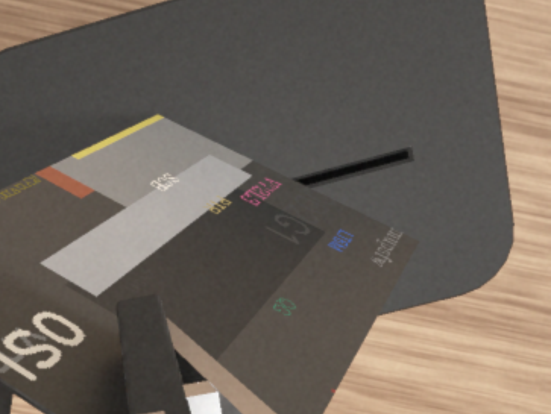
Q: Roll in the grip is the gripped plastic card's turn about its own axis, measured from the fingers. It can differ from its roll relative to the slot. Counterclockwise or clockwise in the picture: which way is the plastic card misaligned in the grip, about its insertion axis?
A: clockwise

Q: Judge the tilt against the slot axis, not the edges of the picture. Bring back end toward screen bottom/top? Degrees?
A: Toward screen top, 10°

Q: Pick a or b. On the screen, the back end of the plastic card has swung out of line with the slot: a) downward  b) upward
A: a

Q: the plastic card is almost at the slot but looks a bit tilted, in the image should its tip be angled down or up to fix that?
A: its tip should be angled down.

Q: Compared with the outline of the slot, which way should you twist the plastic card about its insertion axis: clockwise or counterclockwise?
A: Twist it counterclockwise.

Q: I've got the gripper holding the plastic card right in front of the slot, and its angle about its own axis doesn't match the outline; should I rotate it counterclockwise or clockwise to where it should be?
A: Rotate it 36° counterclockwise.

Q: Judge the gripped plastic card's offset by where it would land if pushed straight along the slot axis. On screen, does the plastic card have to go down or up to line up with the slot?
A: Down

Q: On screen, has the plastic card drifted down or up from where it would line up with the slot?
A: Up

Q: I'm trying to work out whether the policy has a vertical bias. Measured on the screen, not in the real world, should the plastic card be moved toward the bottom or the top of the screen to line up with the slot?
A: Bottom

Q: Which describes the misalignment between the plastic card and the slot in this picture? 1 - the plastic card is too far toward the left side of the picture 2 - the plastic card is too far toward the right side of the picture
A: 1

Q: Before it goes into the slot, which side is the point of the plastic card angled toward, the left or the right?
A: It's angled toward the right.

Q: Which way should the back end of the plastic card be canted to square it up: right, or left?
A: It should be canted right.

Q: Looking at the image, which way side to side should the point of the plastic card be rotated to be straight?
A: Left
